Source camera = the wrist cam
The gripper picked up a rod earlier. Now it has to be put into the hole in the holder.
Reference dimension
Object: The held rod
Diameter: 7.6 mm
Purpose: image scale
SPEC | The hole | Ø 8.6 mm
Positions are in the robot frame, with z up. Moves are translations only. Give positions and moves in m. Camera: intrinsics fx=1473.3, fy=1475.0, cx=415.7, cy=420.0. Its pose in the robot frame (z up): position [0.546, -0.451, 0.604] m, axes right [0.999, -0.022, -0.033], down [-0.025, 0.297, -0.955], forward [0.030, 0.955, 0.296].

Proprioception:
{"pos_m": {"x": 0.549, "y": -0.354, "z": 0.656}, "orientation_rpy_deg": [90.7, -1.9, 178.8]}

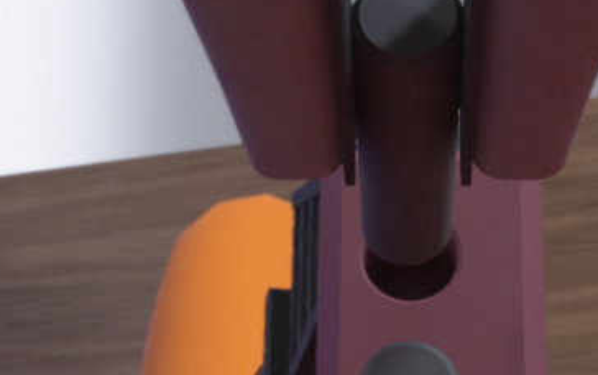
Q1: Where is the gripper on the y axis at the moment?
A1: -0.354
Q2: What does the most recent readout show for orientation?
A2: [90.7, -1.9, 178.8]
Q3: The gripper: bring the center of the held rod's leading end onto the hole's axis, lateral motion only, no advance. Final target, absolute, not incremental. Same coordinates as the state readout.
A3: {"x": 0.549, "y": -0.354, "z": 0.657}
